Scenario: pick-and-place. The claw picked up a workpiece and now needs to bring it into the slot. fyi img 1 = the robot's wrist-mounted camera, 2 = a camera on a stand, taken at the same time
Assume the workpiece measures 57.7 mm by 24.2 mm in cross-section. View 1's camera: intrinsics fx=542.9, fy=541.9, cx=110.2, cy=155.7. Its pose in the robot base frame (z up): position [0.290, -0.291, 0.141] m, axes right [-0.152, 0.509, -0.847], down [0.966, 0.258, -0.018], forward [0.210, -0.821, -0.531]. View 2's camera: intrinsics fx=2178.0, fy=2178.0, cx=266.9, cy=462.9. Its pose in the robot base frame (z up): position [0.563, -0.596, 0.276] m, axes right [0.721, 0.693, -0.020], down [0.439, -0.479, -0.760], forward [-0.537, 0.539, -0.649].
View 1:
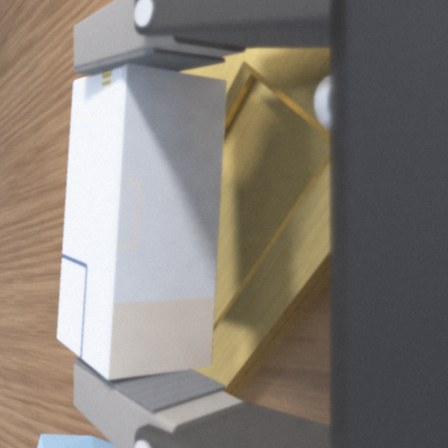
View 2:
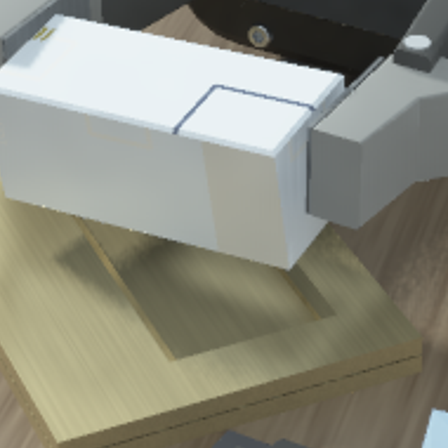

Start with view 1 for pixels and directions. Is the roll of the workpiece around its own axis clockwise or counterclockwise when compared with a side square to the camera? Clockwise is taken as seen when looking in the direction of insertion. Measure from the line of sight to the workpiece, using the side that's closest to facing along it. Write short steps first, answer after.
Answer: Across its leading end, its midline runs from [179, 344] to [194, 90]
Square to the camera, that would run from [185, 346] to [188, 92]
So it's rolled about 5° clockwise
Answer: clockwise
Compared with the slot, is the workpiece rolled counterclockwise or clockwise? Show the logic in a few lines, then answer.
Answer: Across its leading end, its midline runs from [179, 344] to [194, 90]
Matched to the slot, that would run from [142, 299] to [243, 110]
So it's rolled about 37° counterclockwise
Answer: counterclockwise
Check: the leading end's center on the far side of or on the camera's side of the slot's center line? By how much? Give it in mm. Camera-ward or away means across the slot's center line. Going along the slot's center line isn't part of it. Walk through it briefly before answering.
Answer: View 1: leading end at [186, 216], slot at [218, 215]
View 2: leading end at [178, 195], slot at [182, 239]
Let g be the gap along the axis, d the offset away from view 1's camera, and s the offset downward in view 1
s ≈ -0.3 mm
In view 1 it looks 6.9 mm out along the axis: 0.73 g + 0.68 d = 6.9
In view 2 it looks 7.7 mm out along the axis: 0.82 g - 0.51 d - 0.24 s = 7.7
Solving: g = 9.4 mm, d = 0.1 mm
Answer: far side, 0.1 mm
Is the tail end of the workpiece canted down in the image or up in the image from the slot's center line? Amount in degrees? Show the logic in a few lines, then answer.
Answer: Leading end at [186, 216]
20 mm back along its center line: [106, 214]
If it were straight, that would be at [110, 220]
The difference has a component of 6.3 px up in the image
At about 4.93 px/mm, that's 6.3 / 4.93 = 1.3 mm
Its tail end leans asin(1.3 / 20) = 4° that way, so its leading end points down in the image
Answer: up, 4°
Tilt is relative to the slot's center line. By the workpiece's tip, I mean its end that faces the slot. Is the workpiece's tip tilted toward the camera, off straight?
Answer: Yes.
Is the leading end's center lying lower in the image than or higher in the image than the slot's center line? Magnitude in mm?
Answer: higher, 0.3 mm
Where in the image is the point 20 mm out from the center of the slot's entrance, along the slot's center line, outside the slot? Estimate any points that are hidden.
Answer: [148, 219]
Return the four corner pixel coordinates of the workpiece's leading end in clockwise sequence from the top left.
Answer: [166, 95], [226, 84], [211, 361], [152, 329]
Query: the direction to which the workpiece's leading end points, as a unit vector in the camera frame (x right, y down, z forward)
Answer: [0.89, 0.07, 0.45]
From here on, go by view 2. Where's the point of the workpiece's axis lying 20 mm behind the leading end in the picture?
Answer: [162, 100]
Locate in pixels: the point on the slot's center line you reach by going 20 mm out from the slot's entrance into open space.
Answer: [177, 143]
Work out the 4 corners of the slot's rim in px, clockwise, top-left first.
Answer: [55, 173], [188, 140], [322, 311], [176, 352]
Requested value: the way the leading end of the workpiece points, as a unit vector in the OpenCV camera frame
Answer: [0.11, 0.72, 0.68]
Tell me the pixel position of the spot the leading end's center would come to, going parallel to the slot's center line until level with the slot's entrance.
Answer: [181, 239]
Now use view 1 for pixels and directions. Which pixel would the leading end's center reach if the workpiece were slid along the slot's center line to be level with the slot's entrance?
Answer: [218, 214]
